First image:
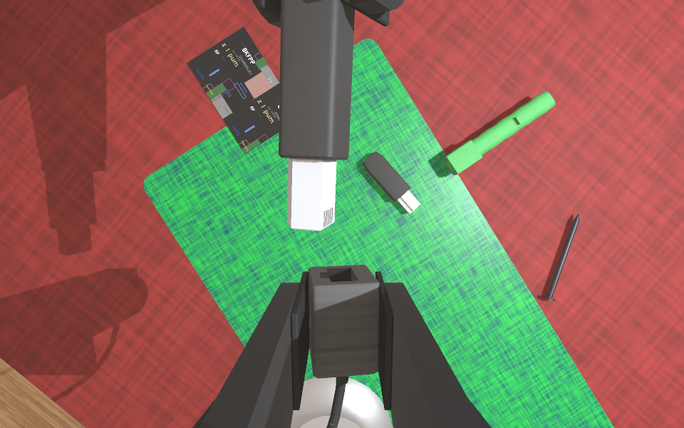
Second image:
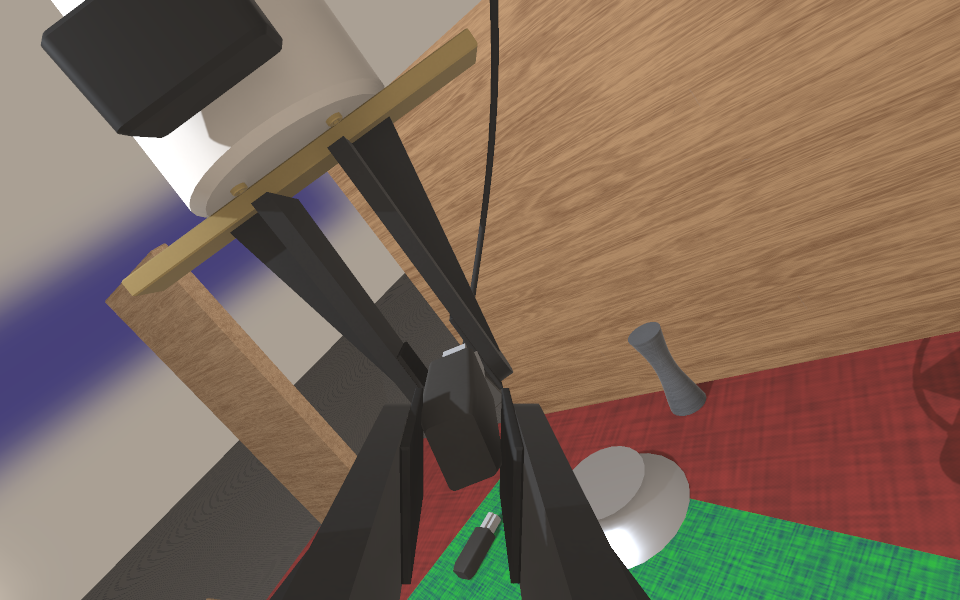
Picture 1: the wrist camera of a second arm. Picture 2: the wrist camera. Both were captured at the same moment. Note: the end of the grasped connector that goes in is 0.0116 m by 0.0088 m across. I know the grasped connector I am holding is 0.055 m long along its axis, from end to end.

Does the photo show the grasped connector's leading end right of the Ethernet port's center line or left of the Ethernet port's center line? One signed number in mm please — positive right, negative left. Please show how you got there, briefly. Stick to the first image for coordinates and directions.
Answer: Tip at (313, 225), Ethernet port at (341, 274)
Gap along the axis ≈ 15.2 mm
Pushed straight in, it lands at (314, 290)
Its miss has a component of 26.8 px left
Scale that way ≈ 4.04 px/mm
Offset = 26.8 / 4.04 = 6.6 mm
Answer: -6.6

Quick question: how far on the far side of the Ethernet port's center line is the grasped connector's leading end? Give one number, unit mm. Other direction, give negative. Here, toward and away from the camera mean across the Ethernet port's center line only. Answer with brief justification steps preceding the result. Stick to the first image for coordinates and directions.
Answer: The first image: tip at (313, 225), Ethernet port at (341, 274)
The second image: tip at (462, 366), Ethernet port at (468, 396)
Let g be the gap along the axis, d the offset away from the first image's camera, and s the offset to the right in the first image
s ≈ -6.6 mm
In the first image it looks 10.8 mm out along the axis: 0.96 g + 0.29 d + 0.01 s = 10.8
In the second image it looks -8.7 mm out along the axis: 0.32 g + 0.83 d + 0.47 s = -8.7
Solving: g = 15.1 mm, d = -12.6 mm
Answer: -12.6

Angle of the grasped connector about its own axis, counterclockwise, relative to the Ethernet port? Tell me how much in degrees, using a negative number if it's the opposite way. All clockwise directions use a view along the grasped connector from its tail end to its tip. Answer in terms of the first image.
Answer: -21
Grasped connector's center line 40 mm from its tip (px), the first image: (319, 39)
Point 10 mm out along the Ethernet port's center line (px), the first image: (341, 237)
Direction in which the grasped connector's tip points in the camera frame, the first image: [-0.04, 0.99, 0.15]
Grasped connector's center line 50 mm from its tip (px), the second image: (461, 441)
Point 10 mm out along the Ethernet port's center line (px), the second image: (469, 407)
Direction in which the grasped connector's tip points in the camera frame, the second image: [-0.03, -0.17, 0.99]
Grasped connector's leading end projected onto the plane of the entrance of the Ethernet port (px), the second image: (460, 352)

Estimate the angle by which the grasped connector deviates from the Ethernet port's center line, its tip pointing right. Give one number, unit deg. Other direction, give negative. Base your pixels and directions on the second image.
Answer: 2

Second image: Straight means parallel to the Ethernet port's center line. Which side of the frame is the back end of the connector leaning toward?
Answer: Left

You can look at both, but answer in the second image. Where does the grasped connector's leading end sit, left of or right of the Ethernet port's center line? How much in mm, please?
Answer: Left, 0.5 mm
